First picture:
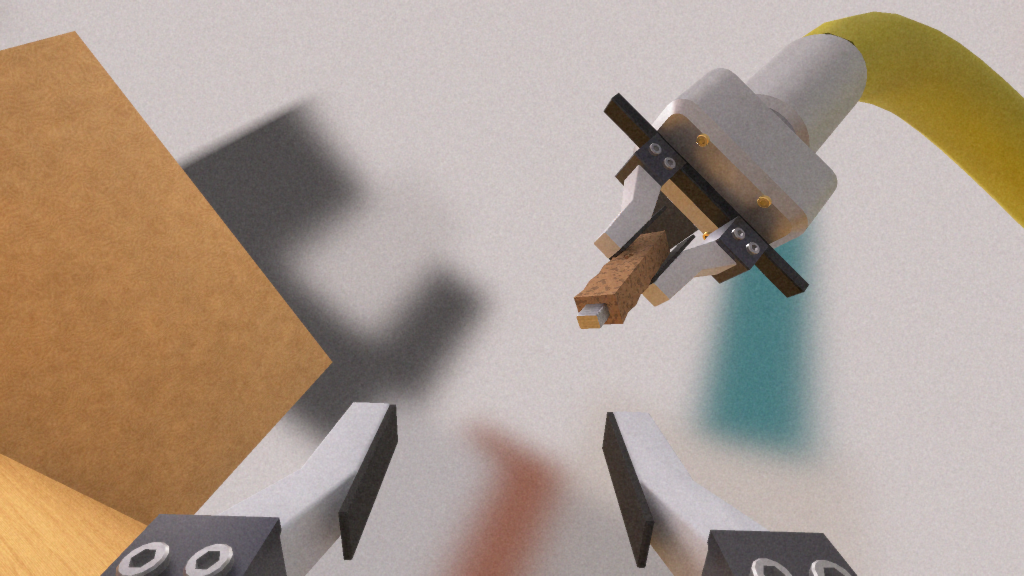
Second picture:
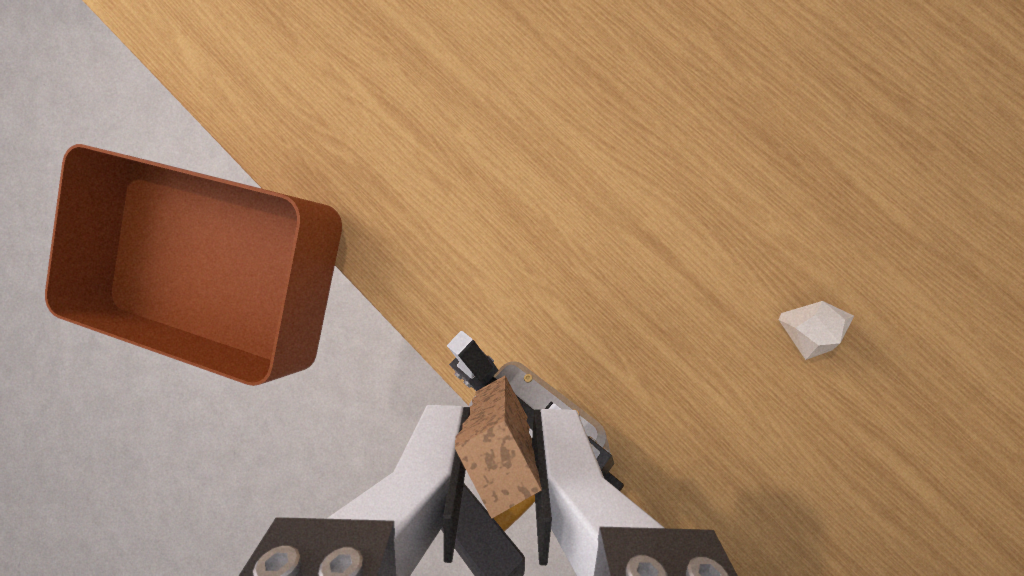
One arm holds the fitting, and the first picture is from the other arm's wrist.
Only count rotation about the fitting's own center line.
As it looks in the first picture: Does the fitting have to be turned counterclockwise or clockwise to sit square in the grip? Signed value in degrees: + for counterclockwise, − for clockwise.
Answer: 31

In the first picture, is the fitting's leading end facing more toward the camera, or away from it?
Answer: Toward

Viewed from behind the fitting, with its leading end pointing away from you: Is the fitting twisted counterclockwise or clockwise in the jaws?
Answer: Counterclockwise

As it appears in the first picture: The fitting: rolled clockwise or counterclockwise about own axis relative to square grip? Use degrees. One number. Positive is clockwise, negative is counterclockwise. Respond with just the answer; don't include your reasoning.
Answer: 31

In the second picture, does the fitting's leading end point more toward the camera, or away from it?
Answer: Away

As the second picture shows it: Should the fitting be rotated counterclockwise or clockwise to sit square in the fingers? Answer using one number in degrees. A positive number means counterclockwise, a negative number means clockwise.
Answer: -31
